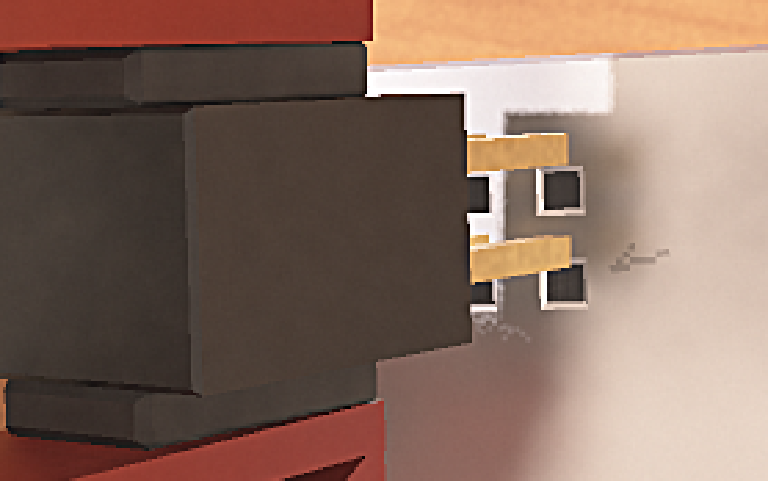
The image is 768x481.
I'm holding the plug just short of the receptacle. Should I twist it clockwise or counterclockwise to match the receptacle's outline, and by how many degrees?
Counterclockwise, 2 degrees.
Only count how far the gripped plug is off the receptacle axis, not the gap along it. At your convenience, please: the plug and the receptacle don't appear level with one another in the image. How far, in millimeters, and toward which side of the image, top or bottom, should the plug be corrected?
Toward the bottom, 2.4 mm
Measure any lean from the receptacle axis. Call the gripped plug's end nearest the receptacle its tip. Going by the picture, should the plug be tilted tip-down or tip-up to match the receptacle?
tip-down
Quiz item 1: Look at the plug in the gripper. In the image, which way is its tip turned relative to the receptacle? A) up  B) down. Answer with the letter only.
A
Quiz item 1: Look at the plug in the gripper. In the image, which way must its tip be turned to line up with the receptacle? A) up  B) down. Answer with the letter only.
B
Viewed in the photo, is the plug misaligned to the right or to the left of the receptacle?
Right
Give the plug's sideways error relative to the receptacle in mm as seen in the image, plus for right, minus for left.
+2.5 mm
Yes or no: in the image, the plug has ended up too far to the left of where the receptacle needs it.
No
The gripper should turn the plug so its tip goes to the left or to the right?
So the tip goes to the left.
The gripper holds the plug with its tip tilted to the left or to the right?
The tip is tilted to the right.
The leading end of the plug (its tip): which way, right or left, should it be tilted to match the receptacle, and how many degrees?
Left, 25°
